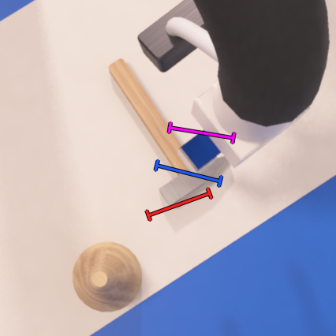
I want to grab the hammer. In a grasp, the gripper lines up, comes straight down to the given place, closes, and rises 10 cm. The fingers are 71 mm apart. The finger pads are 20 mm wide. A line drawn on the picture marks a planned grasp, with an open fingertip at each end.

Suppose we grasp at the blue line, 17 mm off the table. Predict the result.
It's held firmly, and lifts cleanly.
